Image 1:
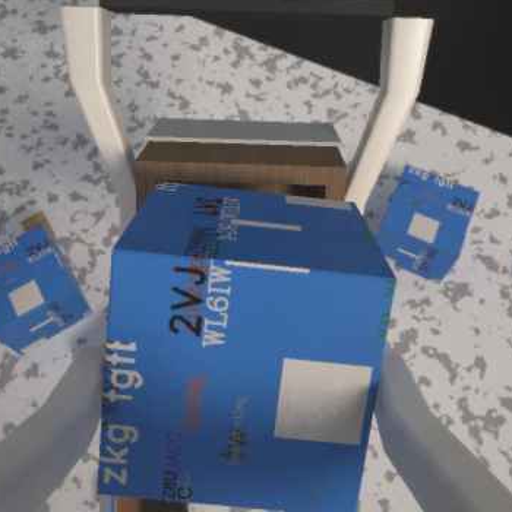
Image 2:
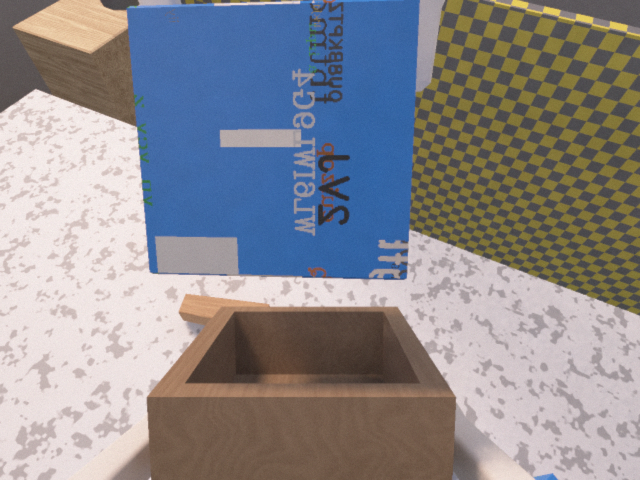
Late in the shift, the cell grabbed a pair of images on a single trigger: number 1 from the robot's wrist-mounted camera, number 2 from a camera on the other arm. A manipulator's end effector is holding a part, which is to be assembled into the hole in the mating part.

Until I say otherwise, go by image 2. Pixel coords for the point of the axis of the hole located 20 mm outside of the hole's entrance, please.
(306, 274)
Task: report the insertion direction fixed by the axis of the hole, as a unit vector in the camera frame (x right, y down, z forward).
[0.00, 0.99, 0.13]
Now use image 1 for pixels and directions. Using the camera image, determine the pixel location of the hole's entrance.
(238, 260)
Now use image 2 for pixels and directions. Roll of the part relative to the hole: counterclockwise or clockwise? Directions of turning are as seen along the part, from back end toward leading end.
clockwise
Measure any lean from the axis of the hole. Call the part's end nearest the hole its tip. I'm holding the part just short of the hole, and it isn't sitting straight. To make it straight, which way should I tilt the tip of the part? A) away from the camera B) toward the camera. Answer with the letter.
B
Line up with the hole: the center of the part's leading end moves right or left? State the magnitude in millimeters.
3.5 mm right
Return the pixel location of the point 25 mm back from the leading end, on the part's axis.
(292, 155)
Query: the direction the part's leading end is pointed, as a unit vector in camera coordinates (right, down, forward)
[0.00, 0.98, 0.20]
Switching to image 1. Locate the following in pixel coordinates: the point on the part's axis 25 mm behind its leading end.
(244, 325)
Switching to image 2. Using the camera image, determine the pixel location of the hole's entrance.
(306, 339)
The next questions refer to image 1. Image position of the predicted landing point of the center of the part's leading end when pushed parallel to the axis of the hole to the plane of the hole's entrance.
(248, 240)
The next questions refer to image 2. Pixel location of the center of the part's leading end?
(293, 248)
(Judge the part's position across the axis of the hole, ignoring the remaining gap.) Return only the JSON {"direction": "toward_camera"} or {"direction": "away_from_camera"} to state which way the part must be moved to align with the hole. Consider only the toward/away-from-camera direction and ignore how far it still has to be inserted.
{"direction": "away_from_camera"}
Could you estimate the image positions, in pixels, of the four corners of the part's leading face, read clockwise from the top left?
(153, 274), (228, 230), (384, 232), (403, 280)
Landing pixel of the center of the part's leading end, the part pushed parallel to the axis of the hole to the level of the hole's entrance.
(294, 349)
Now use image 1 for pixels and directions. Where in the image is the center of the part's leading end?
(246, 282)
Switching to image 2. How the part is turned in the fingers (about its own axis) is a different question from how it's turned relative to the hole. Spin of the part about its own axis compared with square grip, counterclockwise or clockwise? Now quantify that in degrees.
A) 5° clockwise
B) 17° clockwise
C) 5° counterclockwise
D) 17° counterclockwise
A
